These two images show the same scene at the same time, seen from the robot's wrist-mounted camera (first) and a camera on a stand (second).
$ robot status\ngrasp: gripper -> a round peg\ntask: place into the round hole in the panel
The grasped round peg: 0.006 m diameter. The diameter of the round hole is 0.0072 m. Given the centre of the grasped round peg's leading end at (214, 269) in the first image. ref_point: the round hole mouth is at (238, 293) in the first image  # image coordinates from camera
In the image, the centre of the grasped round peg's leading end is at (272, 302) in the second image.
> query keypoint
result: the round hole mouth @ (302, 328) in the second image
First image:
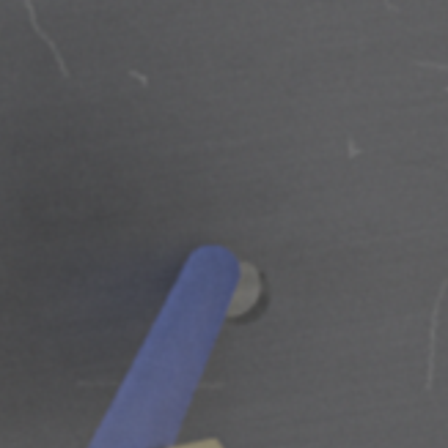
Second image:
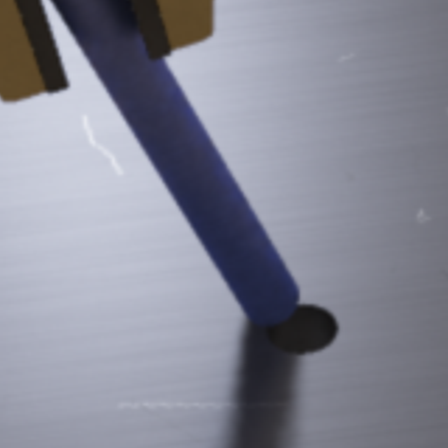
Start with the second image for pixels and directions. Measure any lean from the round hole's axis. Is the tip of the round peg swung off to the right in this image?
Yes.

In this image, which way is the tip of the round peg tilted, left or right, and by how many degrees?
Right, 16 degrees

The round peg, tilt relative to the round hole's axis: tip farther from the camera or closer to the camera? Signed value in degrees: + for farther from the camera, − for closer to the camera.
14

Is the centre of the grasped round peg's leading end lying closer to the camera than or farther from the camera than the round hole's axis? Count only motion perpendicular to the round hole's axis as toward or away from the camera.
farther

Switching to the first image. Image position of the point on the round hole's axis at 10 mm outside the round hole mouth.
(251, 305)

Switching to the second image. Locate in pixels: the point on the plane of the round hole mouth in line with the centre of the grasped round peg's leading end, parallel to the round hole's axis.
(273, 309)

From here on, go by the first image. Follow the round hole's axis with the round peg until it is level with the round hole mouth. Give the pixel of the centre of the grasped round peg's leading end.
(213, 268)

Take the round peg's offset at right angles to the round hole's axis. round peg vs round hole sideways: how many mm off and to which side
2.9 mm, left

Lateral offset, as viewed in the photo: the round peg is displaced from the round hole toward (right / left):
Left

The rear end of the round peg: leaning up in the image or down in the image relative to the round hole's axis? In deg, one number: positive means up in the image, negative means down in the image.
-14
